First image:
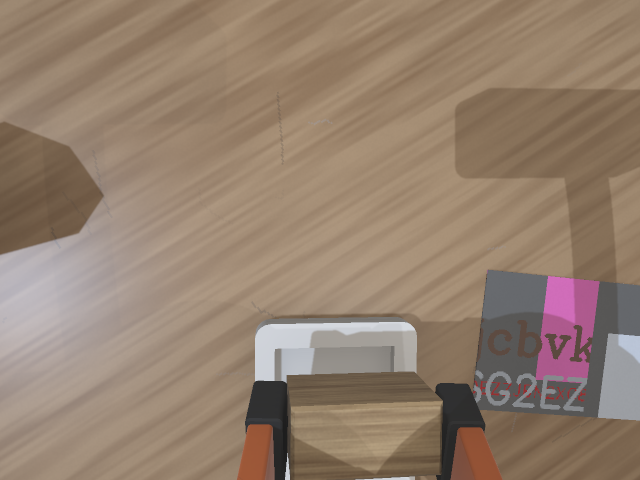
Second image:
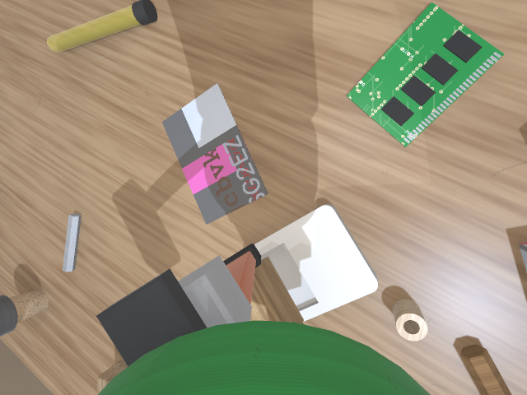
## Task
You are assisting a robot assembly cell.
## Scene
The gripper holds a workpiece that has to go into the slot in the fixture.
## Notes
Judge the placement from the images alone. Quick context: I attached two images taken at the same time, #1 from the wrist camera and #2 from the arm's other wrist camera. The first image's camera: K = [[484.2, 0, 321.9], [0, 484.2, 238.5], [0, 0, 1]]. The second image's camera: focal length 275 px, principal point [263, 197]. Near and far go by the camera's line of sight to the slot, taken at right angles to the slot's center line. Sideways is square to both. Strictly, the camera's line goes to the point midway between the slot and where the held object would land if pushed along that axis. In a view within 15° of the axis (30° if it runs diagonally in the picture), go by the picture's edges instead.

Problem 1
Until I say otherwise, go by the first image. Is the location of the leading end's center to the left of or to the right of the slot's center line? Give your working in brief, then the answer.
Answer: Leading end at [350, 403], slot at [335, 379]
Gap along the axis ≈ 24.5 mm
Pushed straight in, it lands at [338, 377]
Its miss has a component of 4.0 px right
Scale that way ≈ 2.84 px/mm
Offset = 4.0 / 2.84 = 1.4 mm
Answer: Right
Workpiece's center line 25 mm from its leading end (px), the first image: [367, 440]
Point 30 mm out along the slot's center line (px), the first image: [349, 413]
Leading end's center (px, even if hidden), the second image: [272, 293]
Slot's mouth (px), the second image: [285, 279]
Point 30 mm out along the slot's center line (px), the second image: [271, 299]
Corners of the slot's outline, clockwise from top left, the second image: [255, 258], [283, 242], [318, 302], [287, 316]
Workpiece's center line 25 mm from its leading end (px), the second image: [255, 314]
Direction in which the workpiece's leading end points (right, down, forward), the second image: [0.34, -0.07, 0.94]
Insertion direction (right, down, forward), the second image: [0.34, -0.07, 0.94]
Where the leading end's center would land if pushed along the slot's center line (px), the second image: [284, 278]
